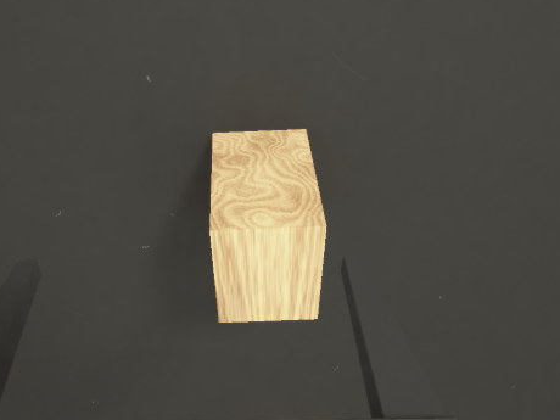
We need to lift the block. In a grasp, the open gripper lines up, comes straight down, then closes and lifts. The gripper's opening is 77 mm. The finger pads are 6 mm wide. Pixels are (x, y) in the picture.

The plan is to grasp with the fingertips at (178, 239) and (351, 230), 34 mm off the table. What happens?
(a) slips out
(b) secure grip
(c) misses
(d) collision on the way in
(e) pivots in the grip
b
